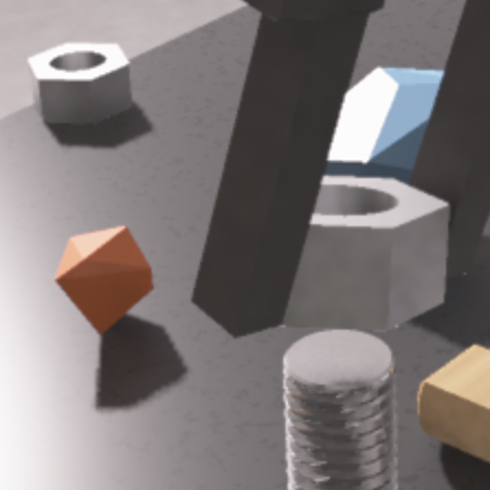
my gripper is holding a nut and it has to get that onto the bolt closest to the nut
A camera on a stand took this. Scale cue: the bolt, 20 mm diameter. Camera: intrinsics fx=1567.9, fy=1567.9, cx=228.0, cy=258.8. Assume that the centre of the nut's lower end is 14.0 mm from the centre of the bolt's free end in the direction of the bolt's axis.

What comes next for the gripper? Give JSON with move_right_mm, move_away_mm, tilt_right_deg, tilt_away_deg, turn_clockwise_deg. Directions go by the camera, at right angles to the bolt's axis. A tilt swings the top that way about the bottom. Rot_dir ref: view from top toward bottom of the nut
{"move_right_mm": 0.9, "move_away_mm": 3.8, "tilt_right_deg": -4, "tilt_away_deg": -12, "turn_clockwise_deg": 0}
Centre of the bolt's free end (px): (338, 357)
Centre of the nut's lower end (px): (331, 298)
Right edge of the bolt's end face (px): (391, 355)
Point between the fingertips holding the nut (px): (336, 288)
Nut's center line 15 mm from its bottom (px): (335, 211)
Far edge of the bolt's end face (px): (338, 329)
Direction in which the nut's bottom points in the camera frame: [-0.02, 0.96, 0.29]
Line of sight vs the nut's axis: 72°
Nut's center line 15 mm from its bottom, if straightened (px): (329, 218)
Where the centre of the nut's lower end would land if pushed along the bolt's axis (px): (334, 369)
